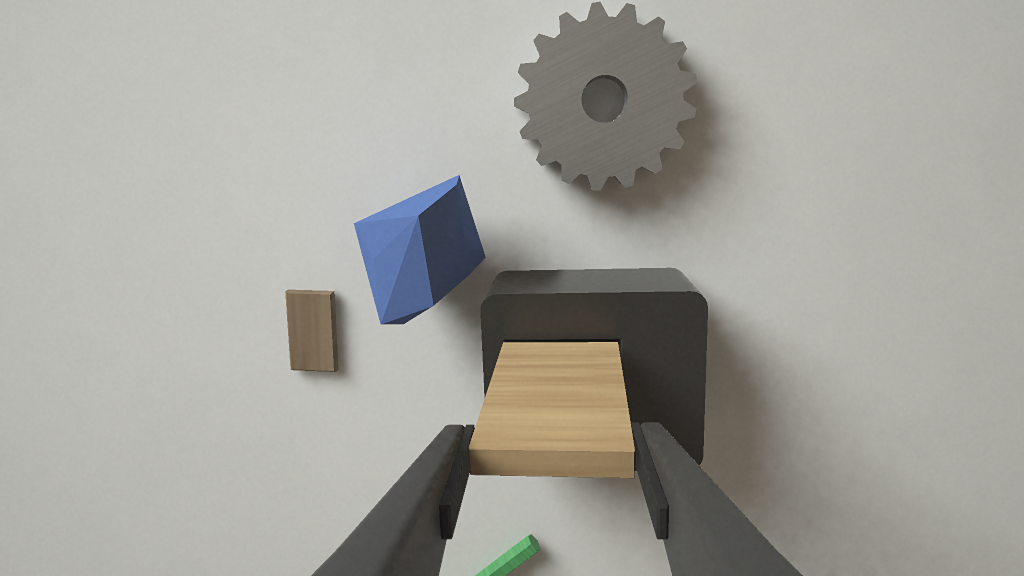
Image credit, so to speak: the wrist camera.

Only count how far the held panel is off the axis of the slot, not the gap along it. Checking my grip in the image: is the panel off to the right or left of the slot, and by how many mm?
Left, 0.7 mm

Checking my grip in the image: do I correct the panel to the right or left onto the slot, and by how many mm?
Right, 0.7 mm

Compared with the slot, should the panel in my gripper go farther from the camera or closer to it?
It should go farther from the camera.

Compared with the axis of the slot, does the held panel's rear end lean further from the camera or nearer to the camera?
Further

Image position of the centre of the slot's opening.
[562, 352]

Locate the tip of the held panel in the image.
[560, 352]

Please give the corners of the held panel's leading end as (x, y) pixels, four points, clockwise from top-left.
[503, 342], [617, 341], [617, 361], [504, 362]

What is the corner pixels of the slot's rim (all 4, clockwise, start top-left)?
[505, 341], [620, 340], [620, 363], [506, 363]

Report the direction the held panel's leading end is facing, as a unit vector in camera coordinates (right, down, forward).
[0.10, -0.26, 0.96]

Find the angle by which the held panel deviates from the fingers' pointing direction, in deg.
6.2

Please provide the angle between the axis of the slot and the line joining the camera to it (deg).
18.8

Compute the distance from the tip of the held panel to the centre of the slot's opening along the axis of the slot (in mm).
3.1

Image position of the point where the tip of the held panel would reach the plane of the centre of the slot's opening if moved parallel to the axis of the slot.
[560, 348]
